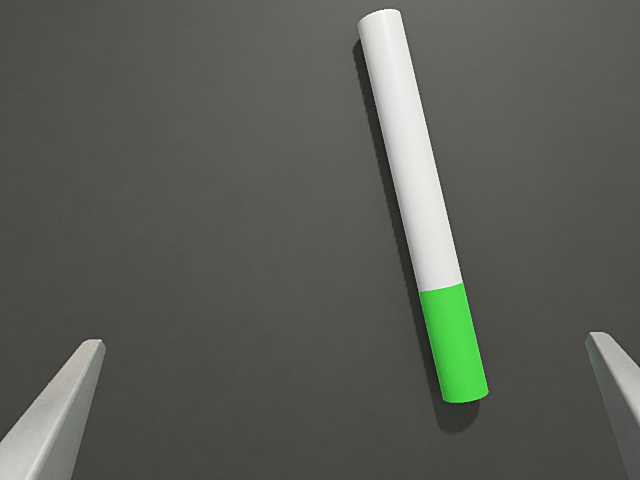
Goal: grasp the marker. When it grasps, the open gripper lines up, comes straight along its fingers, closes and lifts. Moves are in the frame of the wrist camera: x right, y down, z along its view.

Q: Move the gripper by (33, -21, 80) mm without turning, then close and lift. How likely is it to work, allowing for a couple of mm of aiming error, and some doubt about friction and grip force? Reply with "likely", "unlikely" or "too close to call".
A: too close to call
